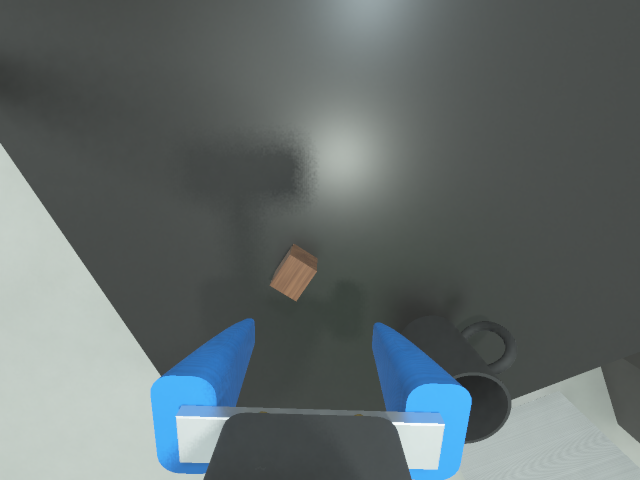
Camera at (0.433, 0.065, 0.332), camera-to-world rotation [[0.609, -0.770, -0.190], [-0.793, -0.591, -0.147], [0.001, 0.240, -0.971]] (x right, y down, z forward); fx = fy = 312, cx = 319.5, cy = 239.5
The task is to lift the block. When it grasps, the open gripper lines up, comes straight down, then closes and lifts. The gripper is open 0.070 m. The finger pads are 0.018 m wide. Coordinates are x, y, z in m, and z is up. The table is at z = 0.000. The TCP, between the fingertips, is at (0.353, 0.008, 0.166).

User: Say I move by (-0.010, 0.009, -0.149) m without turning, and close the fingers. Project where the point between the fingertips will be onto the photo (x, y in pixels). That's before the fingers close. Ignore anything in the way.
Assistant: (304, 261)

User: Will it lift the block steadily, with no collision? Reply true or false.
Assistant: true

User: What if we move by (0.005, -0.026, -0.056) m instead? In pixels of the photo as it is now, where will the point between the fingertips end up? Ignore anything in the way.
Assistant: (345, 308)

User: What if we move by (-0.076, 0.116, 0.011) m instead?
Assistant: (63, 327)

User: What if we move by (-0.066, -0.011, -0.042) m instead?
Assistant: (274, 373)

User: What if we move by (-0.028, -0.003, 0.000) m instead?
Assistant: (290, 368)
